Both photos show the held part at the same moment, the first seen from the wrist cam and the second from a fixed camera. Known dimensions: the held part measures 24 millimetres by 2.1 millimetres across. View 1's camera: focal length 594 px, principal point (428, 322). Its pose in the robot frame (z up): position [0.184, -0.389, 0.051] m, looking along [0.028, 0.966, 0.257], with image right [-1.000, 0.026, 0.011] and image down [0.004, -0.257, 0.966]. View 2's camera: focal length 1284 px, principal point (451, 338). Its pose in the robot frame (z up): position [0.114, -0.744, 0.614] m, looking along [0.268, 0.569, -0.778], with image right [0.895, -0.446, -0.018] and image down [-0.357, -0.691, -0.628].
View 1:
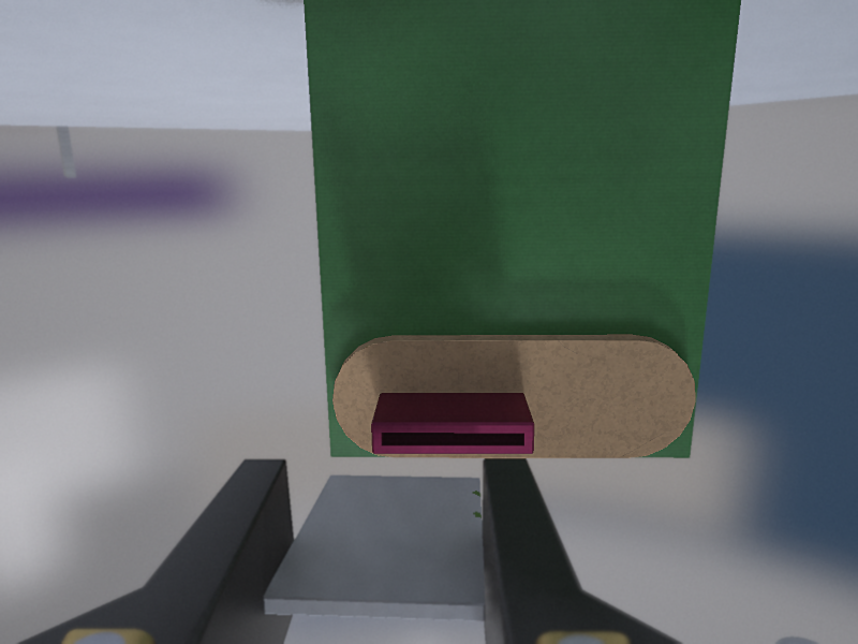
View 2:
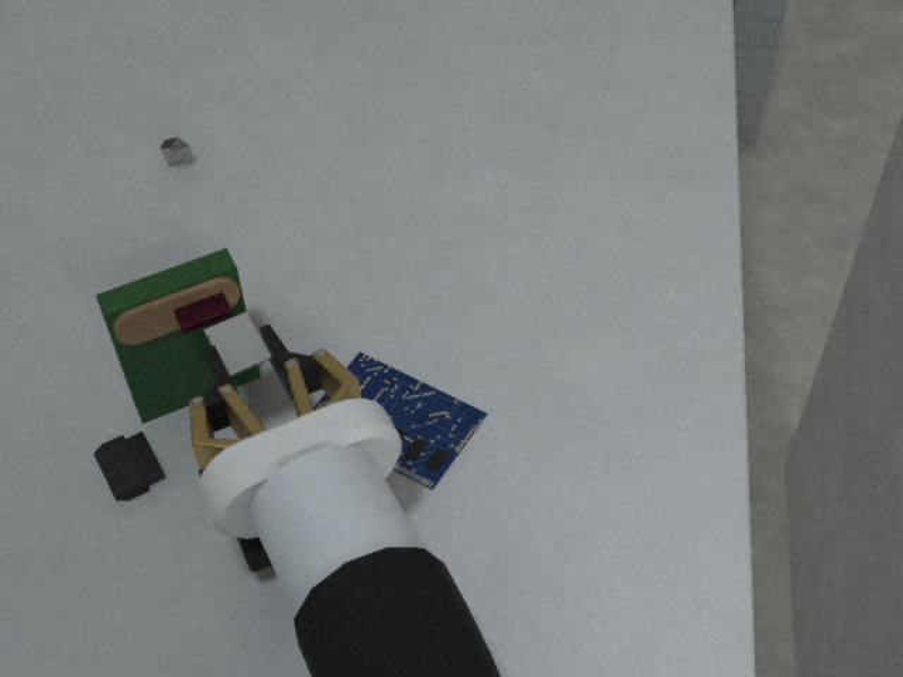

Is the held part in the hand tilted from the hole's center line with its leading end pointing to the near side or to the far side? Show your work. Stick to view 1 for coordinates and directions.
Leading end at (404, 481)
30 mm back along its center line: (375, 598)
If it were straight, that would be at (387, 621)
The difference has a component of 21.2 px to the near side
At about 7.58 px/mm, that's 21.2 / 7.58 = 2.8 mm
Its back end leans asin(2.8 / 30) = 5° that way, so its leading end points to the far side
So: Far side

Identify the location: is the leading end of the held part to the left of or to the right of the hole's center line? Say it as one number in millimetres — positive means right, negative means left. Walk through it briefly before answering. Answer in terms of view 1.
Leading end at (404, 481), hole at (452, 439)
Gap along the axis ≈ 7.4 mm
Pushed straight in, it lands at (407, 459)
Its miss has a component of 43.9 px left
Scale that way ≈ 5.84 px/mm
Offset = 43.9 / 5.84 = 7.5 mm
So: -7.5

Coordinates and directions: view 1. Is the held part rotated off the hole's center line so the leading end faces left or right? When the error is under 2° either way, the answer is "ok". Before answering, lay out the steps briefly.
Leading end at (404, 481)
30 mm back along its center line: (375, 598)
If it were straight, that would be at (387, 621)
The difference has a component of 12.5 px left
At about 9.01 px/mm, that's 12.5 / 9.01 = 1.4 mm
Its back end leans asin(1.4 / 30) = 3° that way, so its leading end points right
So: Right

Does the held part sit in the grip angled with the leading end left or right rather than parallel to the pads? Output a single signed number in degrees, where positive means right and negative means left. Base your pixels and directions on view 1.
2

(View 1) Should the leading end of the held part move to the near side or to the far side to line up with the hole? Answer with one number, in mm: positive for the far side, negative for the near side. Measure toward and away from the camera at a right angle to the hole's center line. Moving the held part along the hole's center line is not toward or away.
-4.3

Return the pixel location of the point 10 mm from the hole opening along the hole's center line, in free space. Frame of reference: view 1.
(453, 468)

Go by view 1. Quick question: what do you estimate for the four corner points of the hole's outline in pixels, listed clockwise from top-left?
(381, 432), (524, 432), (524, 446), (381, 445)

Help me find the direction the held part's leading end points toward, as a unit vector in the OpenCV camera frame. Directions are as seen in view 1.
[0.07, -0.16, 0.98]

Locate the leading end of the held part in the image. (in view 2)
(225, 321)

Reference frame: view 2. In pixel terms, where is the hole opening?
(207, 321)

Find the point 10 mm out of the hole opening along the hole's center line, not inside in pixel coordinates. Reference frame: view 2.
(214, 334)

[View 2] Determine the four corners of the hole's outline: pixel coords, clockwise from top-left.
(185, 328), (229, 312), (230, 315), (186, 331)

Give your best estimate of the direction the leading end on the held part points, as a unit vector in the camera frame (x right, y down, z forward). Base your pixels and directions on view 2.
[-0.48, -0.73, 0.48]

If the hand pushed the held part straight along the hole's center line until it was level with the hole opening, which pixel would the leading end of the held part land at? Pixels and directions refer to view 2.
(220, 312)

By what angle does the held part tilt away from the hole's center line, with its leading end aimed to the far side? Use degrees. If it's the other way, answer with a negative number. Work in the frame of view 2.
-6

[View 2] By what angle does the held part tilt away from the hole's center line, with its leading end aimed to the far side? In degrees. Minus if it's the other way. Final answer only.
-6
